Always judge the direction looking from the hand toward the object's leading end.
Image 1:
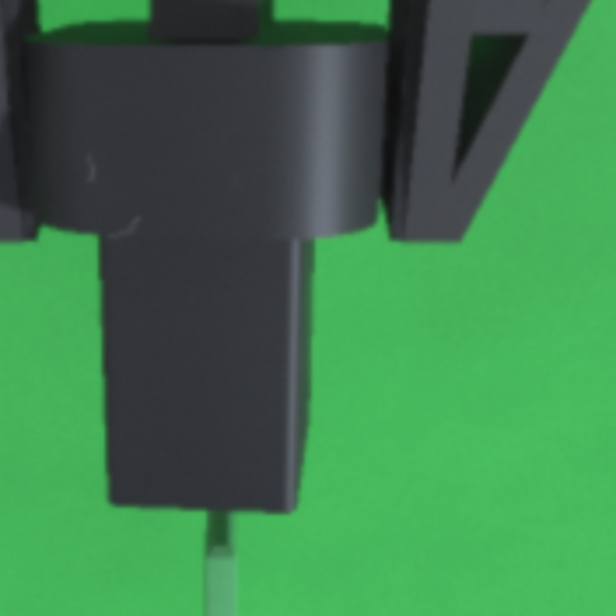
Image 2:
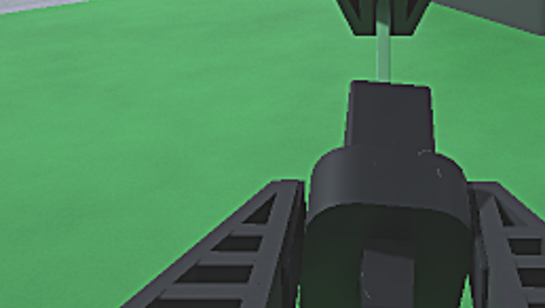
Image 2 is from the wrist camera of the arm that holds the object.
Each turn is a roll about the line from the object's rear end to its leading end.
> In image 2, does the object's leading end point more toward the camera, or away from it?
away

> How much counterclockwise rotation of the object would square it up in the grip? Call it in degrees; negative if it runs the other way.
6
